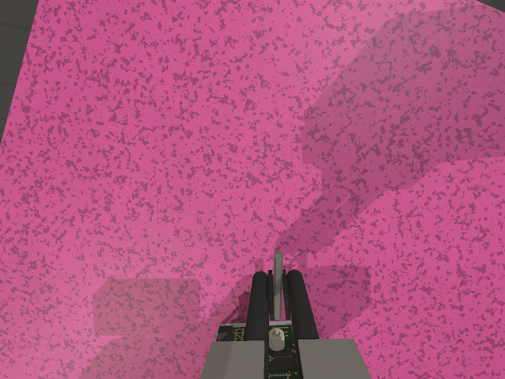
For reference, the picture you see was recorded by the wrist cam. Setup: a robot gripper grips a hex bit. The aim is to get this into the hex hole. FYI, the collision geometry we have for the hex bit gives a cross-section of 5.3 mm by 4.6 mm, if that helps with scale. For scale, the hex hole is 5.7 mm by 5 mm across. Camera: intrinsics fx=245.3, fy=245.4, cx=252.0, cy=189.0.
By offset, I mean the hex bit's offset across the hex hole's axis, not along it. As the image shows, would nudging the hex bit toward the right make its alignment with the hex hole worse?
Yes
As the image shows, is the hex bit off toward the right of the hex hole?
Yes
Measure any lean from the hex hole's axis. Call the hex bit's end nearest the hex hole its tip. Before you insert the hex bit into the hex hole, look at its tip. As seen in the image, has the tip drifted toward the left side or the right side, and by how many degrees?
The left side, 5 degrees
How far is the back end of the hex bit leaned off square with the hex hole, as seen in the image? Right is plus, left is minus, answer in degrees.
5°
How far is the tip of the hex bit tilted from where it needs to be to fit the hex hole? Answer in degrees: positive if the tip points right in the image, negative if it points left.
-5°
